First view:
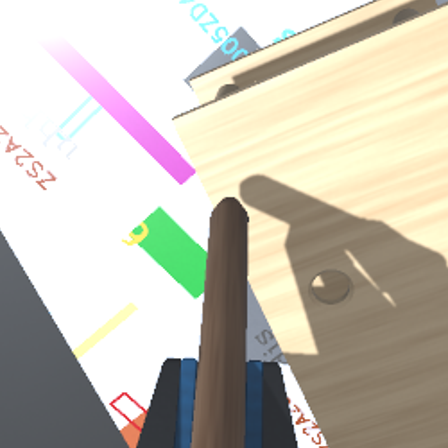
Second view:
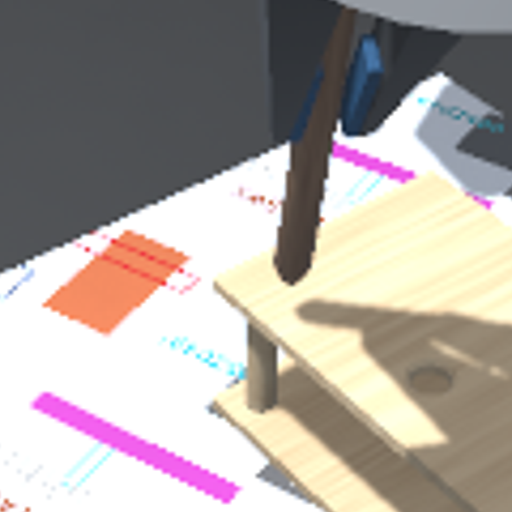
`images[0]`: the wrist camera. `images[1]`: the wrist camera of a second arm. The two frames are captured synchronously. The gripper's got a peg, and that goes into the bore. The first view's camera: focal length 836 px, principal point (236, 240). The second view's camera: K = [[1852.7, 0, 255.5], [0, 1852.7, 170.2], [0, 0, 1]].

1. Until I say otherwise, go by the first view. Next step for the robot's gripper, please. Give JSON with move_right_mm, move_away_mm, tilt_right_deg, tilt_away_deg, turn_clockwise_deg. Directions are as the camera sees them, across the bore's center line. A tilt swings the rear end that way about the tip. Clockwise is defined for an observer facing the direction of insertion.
{"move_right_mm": 15.8, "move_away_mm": 17.4, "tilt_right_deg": -2, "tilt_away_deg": -12, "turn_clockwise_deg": 0}
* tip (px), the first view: (230, 205)
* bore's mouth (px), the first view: (331, 289)
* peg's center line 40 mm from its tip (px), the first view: (219, 410)
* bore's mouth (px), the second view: (431, 376)
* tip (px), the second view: (290, 276)
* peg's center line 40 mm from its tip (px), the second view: (323, 79)
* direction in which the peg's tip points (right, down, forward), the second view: [-0.09, 0.67, 0.74]
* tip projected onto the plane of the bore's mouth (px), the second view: (289, 314)
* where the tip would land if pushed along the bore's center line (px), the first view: (232, 188)

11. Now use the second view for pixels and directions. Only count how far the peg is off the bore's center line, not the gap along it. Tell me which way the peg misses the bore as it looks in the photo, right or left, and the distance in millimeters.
Left, 20.6 millimeters

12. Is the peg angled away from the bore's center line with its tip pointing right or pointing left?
left

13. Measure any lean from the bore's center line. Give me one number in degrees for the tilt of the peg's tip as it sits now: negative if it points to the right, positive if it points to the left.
+6°
